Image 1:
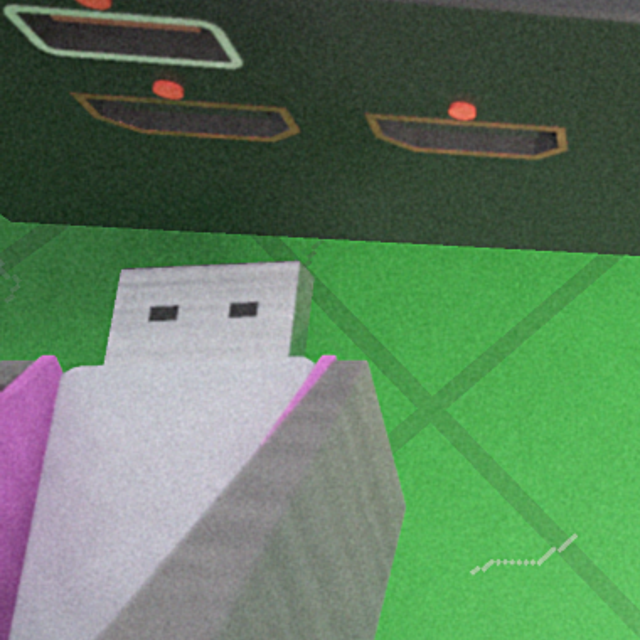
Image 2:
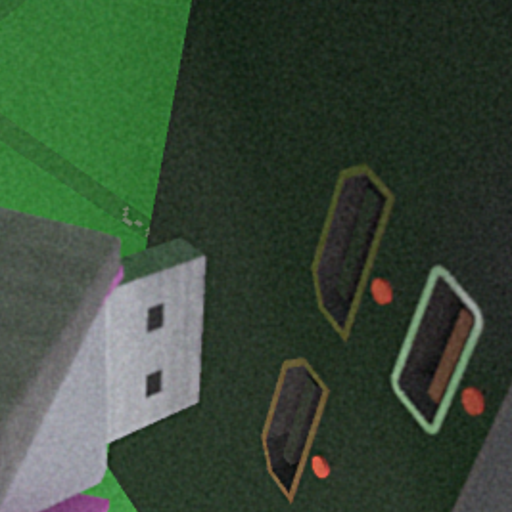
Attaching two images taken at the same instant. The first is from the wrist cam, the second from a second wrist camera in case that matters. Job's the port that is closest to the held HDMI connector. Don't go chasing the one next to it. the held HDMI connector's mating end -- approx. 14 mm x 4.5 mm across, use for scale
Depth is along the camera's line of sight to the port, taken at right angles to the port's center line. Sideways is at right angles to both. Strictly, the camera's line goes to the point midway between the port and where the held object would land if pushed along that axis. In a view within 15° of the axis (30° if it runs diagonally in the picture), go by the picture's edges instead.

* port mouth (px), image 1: (194, 119)
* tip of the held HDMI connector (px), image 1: (225, 276)
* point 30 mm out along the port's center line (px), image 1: (151, 477)
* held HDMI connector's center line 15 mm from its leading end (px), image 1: (199, 451)
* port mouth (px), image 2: (347, 246)
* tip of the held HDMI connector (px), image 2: (185, 315)
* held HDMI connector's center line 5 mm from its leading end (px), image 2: (126, 338)
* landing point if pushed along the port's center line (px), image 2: (337, 280)
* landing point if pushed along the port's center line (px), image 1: (242, 122)
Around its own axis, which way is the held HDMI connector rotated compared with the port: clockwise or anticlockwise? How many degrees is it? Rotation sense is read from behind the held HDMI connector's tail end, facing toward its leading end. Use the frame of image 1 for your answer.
9 degrees anticlockwise
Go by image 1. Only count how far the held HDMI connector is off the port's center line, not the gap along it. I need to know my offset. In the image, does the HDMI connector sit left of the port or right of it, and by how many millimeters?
Right of it, 3 mm
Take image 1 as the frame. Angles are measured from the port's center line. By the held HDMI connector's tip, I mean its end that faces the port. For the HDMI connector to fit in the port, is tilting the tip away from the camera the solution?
No
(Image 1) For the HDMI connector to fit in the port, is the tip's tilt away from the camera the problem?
Yes
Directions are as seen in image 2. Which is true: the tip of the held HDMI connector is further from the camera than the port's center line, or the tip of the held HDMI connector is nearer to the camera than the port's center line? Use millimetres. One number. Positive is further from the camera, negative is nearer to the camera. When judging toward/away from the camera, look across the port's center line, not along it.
3
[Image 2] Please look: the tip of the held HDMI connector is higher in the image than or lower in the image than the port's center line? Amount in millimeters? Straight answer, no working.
3 mm lower
